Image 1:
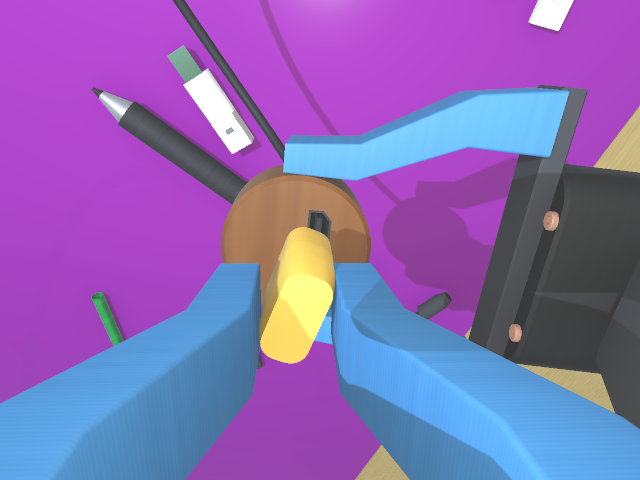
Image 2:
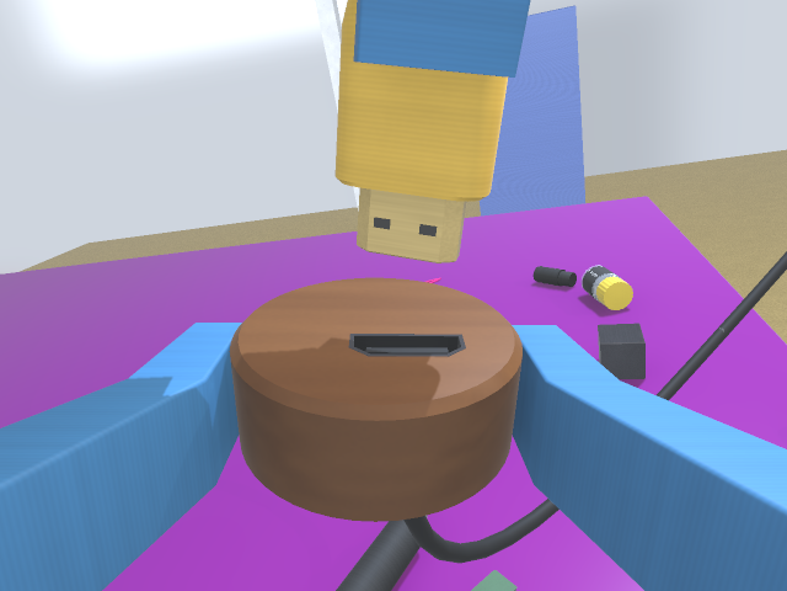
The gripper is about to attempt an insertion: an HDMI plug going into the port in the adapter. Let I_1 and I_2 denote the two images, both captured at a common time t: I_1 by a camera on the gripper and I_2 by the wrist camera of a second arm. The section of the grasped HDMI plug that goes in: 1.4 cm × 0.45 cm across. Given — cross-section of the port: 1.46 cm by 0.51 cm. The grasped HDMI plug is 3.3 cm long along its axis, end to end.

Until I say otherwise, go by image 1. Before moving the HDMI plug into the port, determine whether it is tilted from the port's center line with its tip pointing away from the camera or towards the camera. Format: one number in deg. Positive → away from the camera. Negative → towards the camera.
4
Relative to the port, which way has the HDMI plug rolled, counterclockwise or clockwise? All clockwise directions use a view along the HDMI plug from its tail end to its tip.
clockwise
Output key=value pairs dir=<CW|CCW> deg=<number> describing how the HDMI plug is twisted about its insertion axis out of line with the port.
dir=CW deg=17
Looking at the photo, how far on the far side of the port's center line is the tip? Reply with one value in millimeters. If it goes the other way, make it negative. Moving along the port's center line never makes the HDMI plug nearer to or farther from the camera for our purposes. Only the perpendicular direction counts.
0
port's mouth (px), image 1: (317, 238)
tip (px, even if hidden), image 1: (298, 254)
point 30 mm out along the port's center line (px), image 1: (323, 292)
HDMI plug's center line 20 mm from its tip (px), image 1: (297, 288)
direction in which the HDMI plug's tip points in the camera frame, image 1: [-0.03, -0.31, 0.95]
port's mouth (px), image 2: (407, 344)
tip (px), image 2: (405, 253)
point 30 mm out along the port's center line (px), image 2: (415, 112)
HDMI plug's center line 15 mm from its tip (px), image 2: (416, 140)
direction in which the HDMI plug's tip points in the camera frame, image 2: [-0.09, 0.92, 0.37]
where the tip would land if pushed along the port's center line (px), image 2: (403, 327)
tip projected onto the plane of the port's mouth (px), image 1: (298, 238)
